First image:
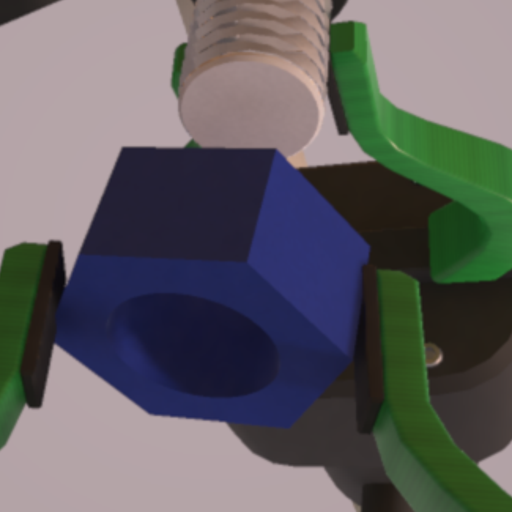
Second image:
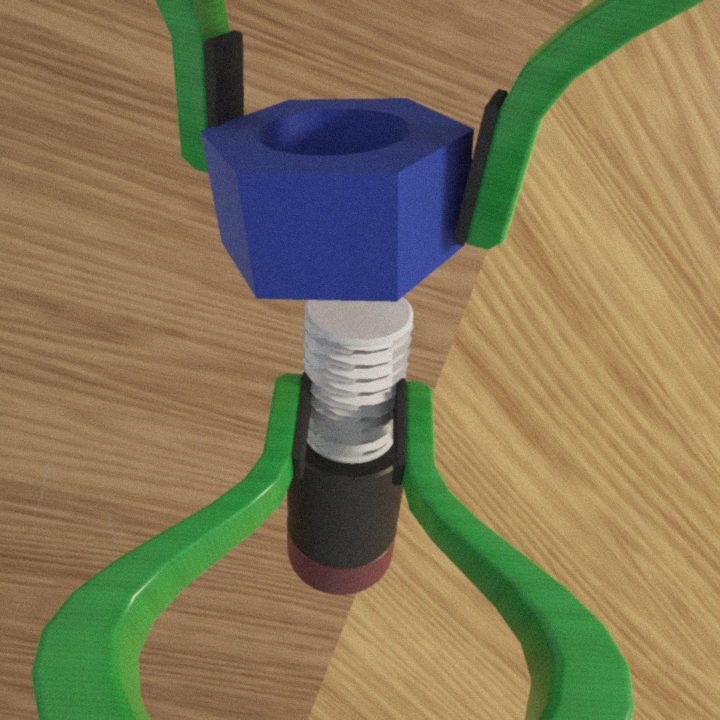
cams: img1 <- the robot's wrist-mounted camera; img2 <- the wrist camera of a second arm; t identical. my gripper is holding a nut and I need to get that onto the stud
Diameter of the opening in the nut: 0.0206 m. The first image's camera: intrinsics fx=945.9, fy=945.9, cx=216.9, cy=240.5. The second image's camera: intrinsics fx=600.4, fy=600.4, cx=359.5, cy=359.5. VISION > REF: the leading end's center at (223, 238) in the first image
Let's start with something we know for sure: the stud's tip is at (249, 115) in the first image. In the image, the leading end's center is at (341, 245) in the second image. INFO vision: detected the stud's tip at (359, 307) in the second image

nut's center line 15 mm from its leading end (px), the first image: (196, 334)
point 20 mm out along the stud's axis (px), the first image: (235, 231)
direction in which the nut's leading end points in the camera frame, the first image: [0.22, -0.75, 0.63]
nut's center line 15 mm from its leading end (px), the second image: (335, 145)
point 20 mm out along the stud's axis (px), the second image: (367, 201)
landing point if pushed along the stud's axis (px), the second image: (336, 327)
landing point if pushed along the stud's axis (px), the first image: (235, 152)

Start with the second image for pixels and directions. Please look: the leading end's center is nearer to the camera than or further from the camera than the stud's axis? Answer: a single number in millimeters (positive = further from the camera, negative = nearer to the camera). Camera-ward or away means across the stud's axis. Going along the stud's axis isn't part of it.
-6.3

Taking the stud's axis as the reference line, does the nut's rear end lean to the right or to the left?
left

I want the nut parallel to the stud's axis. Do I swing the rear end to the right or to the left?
right

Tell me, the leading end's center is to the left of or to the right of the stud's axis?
left

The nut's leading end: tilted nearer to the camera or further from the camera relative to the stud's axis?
nearer

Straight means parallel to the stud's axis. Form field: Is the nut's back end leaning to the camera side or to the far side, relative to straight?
The back end leans 2° to the far side.

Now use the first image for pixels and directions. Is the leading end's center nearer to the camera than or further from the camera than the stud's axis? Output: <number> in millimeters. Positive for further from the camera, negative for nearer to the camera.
7.2

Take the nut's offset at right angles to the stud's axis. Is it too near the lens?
No
